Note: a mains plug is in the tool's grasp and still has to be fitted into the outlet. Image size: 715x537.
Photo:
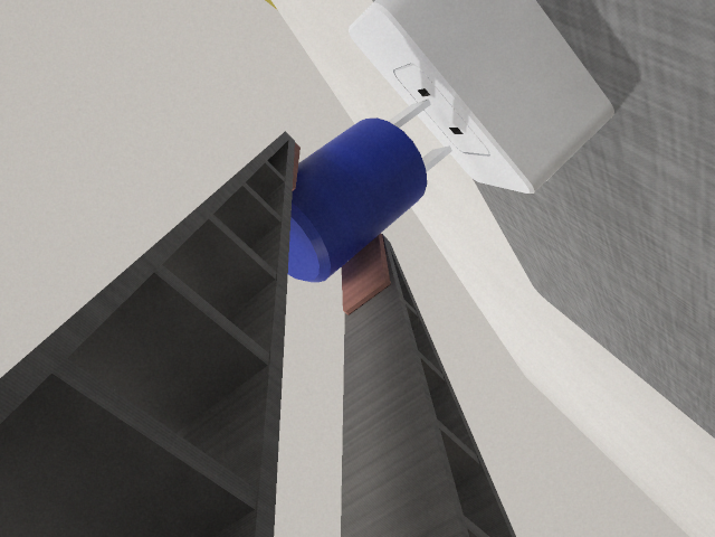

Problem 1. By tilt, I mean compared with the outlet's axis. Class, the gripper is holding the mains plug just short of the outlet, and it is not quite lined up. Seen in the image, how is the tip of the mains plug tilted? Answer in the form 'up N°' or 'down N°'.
down 5°

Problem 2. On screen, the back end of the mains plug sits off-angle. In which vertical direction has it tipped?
Up

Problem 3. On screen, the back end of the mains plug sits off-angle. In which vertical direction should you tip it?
Down

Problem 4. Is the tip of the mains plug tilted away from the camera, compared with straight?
Yes

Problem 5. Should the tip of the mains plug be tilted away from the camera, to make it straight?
No

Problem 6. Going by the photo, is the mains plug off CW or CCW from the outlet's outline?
It's off 7° CW.

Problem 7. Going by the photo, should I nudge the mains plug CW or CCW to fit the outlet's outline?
Nudge it 7° CCW.

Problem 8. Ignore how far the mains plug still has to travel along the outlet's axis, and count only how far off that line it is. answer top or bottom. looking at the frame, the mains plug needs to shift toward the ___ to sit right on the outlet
top

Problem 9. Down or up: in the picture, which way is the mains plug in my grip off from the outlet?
down
